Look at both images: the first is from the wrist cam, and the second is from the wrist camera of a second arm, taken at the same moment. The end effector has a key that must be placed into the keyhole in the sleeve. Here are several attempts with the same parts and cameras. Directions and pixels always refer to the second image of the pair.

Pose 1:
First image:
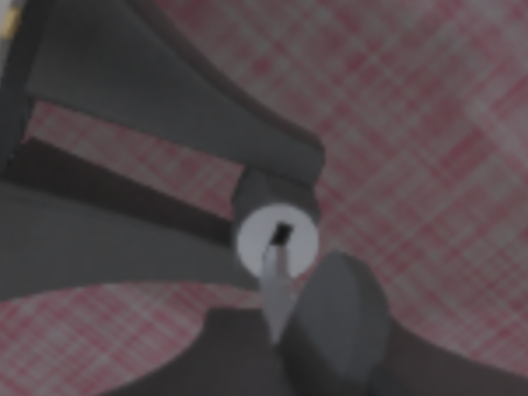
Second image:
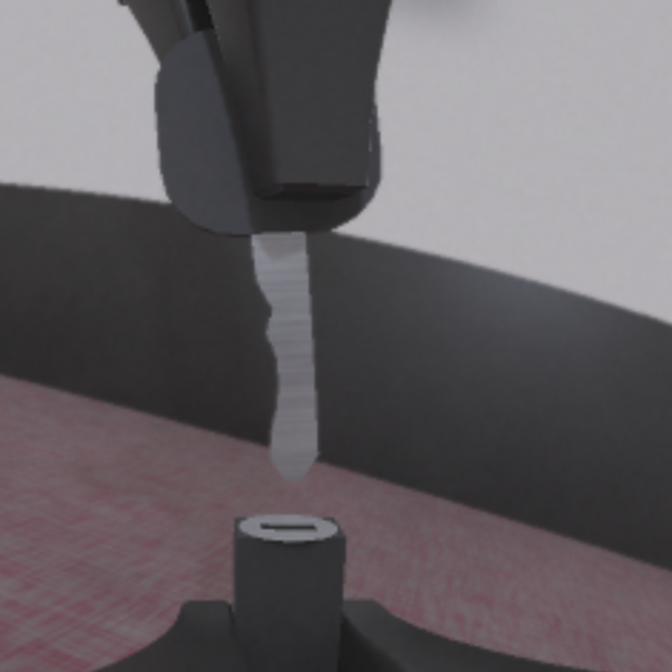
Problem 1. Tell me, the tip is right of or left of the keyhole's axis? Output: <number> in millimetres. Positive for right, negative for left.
0.3
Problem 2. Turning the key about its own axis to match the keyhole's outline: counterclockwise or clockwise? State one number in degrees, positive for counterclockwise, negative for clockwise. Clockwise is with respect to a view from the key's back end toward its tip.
0
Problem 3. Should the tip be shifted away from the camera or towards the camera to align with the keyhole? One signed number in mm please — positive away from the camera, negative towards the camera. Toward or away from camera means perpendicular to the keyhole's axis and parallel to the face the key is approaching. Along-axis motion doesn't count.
1.3
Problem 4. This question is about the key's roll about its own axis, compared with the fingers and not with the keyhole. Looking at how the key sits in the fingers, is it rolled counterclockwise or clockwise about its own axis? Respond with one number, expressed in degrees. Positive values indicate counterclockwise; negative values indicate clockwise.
-21
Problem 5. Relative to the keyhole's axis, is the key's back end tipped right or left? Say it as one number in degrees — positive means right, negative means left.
-4
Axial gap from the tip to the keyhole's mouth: 6.3 mm

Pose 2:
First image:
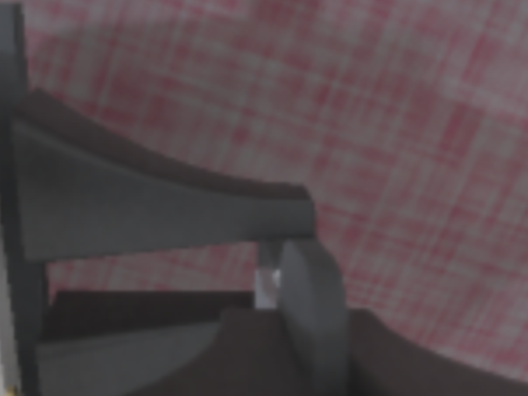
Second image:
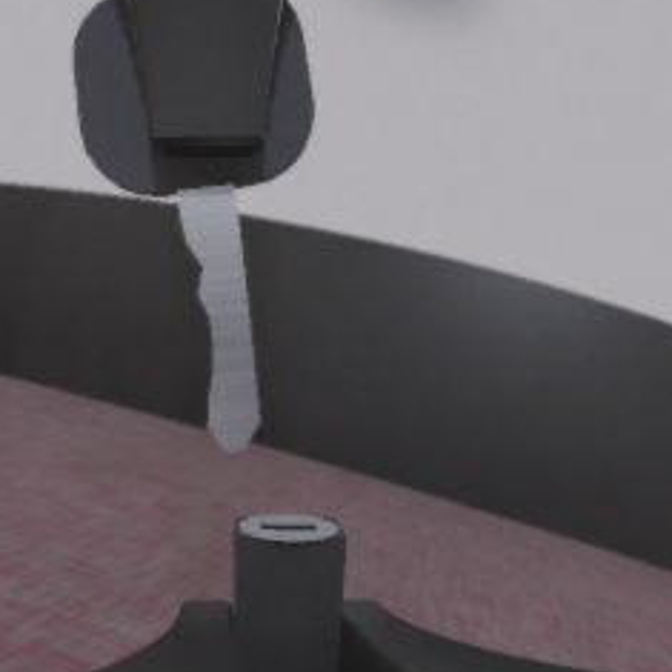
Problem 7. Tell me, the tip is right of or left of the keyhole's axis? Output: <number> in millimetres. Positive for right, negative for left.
-6.5
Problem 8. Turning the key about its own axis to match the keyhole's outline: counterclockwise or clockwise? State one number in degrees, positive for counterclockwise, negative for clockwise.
3
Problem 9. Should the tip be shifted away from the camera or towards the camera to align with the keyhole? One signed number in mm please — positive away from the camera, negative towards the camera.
7.5
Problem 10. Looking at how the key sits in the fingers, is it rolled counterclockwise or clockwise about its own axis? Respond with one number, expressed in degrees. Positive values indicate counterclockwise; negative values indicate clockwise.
0
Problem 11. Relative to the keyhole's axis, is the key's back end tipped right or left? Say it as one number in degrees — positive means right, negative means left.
-7
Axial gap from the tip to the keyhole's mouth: 10.8 mm

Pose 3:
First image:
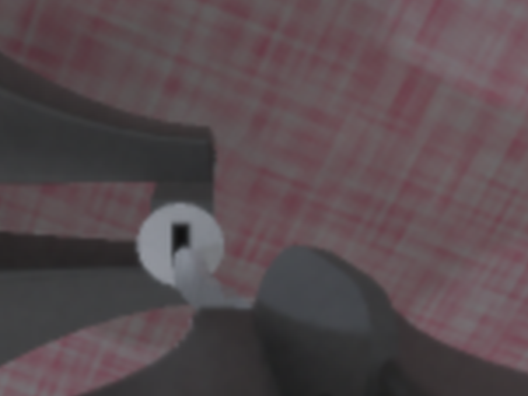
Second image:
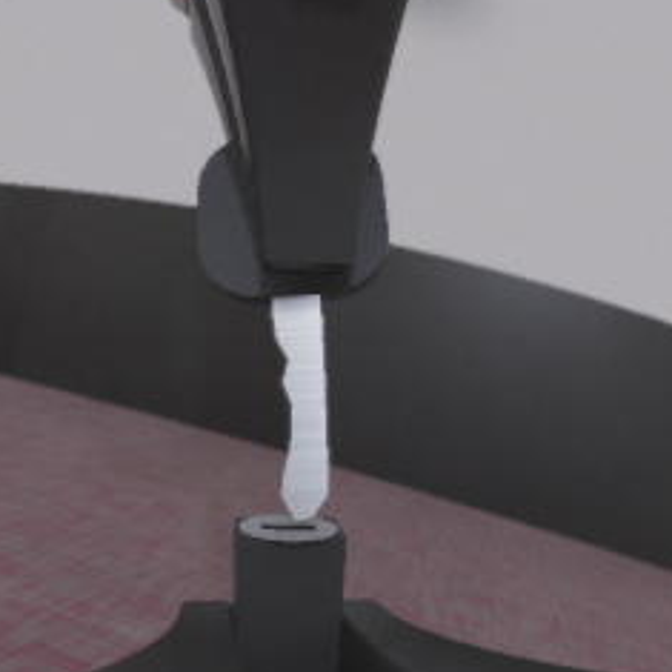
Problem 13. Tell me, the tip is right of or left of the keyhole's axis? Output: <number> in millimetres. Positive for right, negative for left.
1.9
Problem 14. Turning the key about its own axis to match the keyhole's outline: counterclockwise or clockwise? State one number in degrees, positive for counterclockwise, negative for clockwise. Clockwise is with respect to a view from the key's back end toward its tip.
13
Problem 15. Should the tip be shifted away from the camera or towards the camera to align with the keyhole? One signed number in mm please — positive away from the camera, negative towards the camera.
-0.3
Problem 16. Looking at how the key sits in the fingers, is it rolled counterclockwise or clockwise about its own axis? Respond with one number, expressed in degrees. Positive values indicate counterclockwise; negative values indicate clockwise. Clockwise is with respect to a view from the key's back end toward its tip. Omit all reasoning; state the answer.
-13
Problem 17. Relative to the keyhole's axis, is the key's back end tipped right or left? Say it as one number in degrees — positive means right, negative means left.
-3
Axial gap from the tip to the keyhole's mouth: 0.9 mm

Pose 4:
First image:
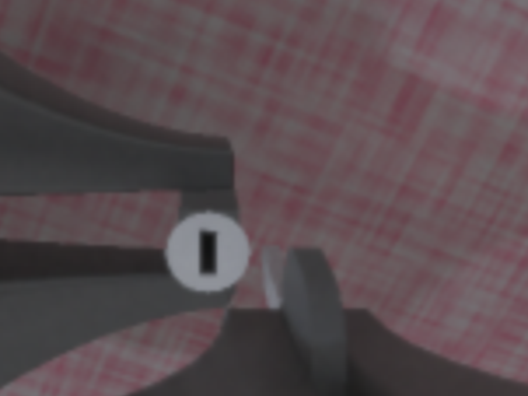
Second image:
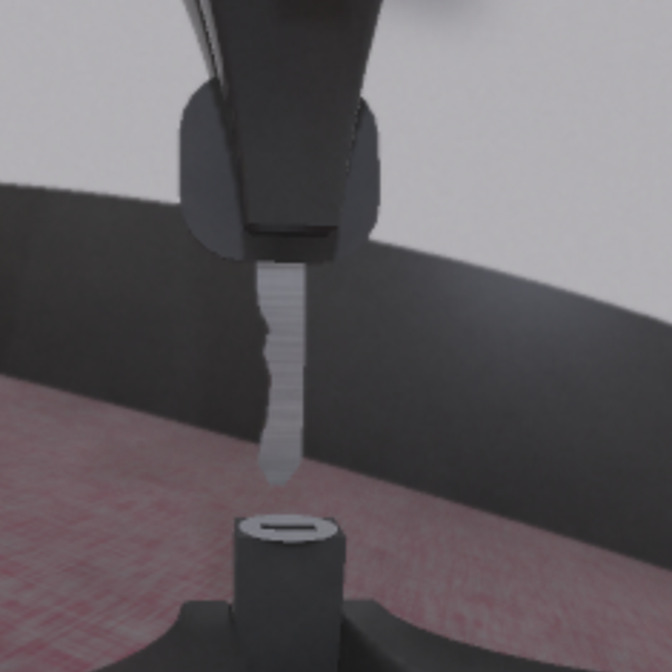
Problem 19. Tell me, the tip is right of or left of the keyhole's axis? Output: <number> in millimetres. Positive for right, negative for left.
-1.7
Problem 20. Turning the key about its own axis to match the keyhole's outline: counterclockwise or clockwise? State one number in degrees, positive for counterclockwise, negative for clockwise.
0
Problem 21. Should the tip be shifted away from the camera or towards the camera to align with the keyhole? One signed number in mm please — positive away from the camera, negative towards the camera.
-8.7
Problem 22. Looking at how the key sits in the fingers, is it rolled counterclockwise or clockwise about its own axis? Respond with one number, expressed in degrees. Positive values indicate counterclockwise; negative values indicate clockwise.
0
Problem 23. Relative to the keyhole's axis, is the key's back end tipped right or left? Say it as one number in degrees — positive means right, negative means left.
0
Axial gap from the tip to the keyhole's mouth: 3.6 mm
